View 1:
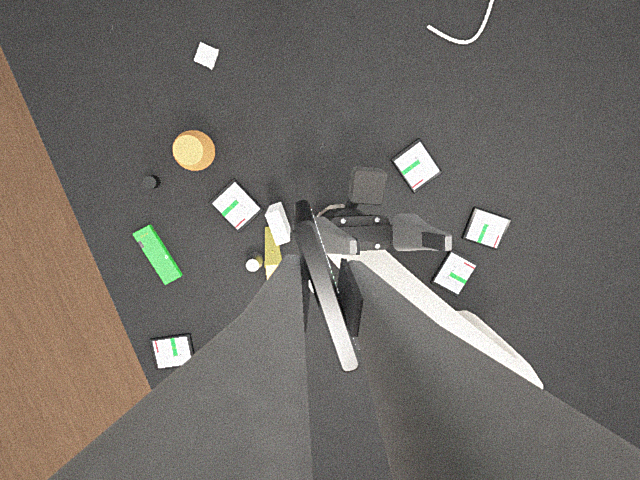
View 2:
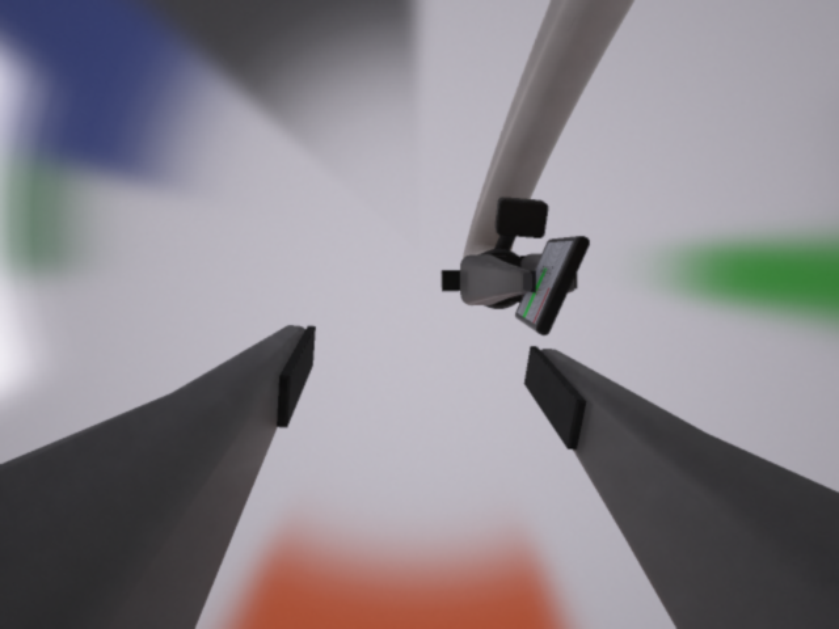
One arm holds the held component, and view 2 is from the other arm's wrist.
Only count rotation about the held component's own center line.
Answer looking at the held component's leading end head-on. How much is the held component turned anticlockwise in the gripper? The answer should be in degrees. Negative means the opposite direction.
-24.1
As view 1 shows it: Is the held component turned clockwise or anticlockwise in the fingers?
anticlockwise
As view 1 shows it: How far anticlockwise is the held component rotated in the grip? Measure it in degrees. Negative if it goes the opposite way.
24.1
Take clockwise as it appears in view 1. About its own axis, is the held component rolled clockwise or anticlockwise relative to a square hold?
anticlockwise
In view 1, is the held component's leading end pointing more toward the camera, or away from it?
away
